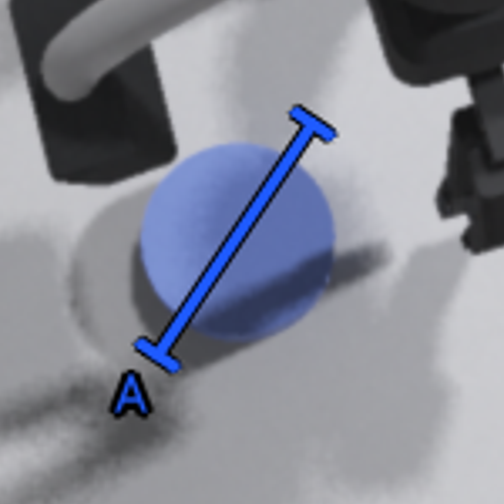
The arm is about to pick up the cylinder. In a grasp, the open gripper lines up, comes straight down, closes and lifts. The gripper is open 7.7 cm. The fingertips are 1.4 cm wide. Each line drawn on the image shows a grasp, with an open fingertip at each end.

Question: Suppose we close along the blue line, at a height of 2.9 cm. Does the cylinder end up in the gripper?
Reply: No.
